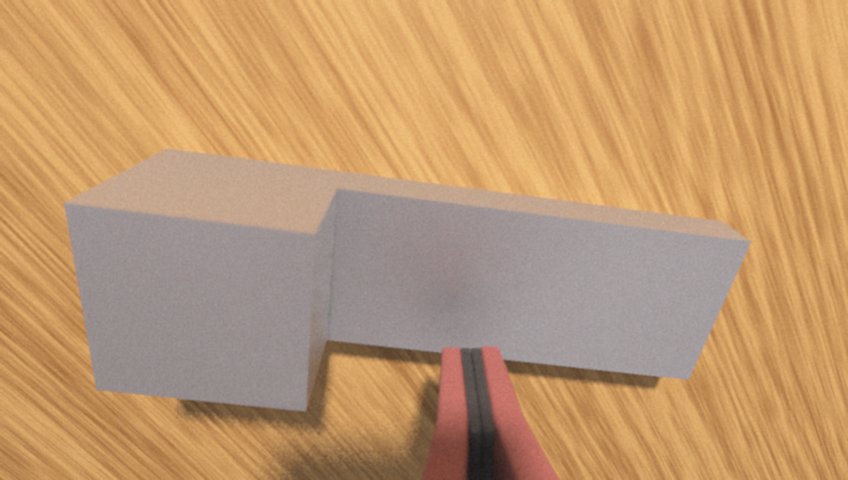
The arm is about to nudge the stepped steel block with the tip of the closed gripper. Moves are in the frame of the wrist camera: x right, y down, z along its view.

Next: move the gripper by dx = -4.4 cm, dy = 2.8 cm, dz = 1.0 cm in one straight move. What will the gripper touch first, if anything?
Nothing

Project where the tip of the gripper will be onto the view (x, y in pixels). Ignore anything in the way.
[306, 475]

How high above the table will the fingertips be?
3.5 cm

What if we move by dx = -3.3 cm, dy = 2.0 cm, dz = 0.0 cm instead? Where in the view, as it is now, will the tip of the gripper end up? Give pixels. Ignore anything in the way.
[340, 464]

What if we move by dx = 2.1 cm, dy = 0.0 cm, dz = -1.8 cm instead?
[573, 408]
